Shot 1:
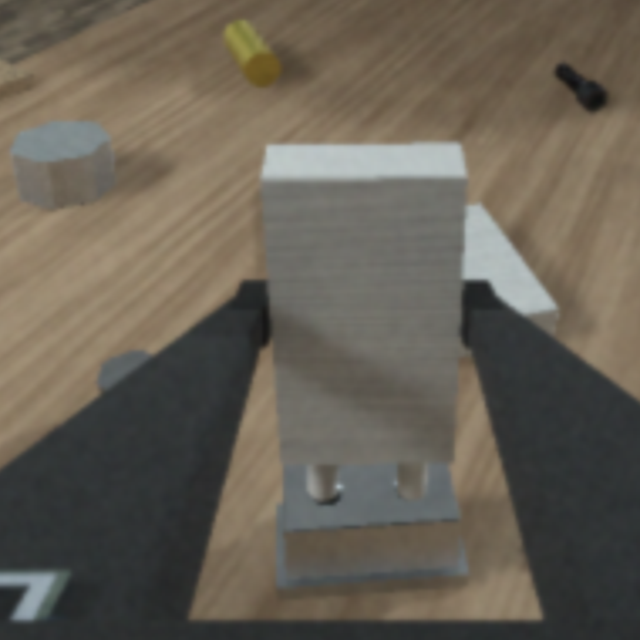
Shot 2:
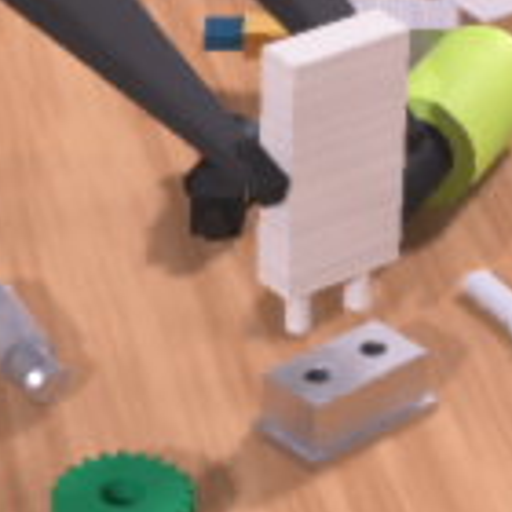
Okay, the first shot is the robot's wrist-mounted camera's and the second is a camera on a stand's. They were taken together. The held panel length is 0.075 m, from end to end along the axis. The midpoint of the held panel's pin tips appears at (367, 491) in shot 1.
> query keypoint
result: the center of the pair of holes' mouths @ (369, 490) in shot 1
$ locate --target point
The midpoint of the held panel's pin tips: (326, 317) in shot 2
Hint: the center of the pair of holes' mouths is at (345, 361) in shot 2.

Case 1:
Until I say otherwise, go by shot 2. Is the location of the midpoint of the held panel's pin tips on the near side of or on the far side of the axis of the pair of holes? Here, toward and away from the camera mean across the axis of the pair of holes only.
far side
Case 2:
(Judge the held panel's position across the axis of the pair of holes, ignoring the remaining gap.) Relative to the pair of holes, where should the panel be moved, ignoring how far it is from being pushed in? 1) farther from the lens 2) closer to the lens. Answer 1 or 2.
2
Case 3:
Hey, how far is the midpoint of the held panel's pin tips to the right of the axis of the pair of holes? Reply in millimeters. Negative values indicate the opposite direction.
-5
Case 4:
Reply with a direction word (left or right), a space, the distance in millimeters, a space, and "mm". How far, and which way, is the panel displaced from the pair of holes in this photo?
left 5 mm
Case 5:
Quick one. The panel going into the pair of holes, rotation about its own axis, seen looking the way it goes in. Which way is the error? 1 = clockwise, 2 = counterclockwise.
1
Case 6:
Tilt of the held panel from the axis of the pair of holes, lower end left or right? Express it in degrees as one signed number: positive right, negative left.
0
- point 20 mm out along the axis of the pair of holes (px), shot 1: (369, 419)
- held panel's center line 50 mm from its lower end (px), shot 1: (365, 287)
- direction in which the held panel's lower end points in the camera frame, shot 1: [0.01, 0.88, 0.48]
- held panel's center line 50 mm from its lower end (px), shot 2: (332, 134)
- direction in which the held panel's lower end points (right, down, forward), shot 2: [0.04, 0.83, 0.56]
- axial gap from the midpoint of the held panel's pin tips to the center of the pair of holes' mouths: 8 mm
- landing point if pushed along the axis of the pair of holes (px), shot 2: (326, 345)
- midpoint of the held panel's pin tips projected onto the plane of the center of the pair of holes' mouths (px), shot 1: (367, 520)
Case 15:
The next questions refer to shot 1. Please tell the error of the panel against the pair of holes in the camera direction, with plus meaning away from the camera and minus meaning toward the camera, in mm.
-8 mm
